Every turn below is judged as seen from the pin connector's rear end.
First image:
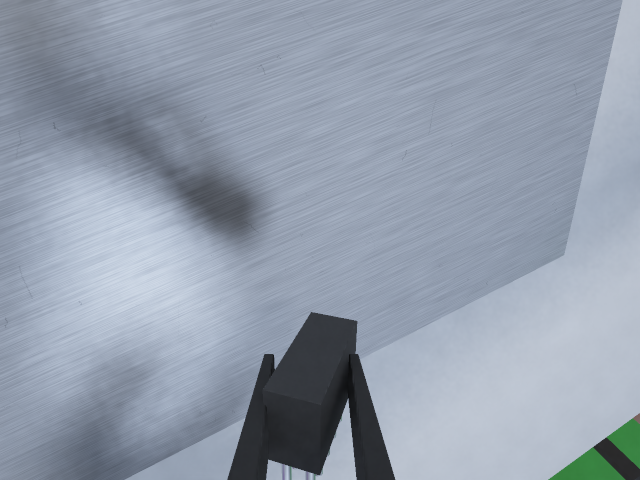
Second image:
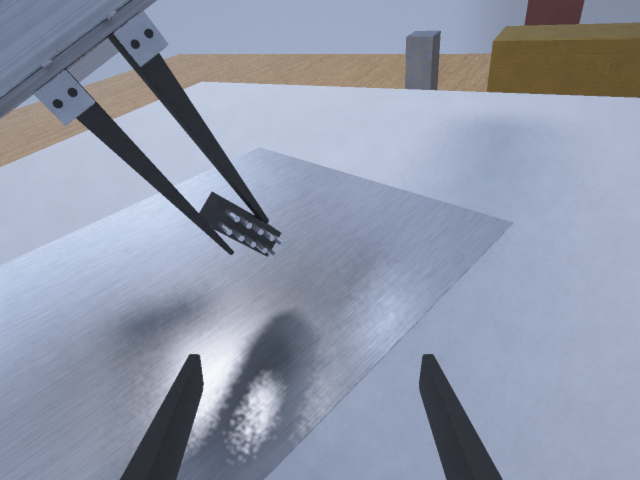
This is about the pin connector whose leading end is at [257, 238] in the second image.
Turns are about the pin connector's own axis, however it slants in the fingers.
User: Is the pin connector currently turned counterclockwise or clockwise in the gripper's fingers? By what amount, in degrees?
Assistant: clockwise, 19°
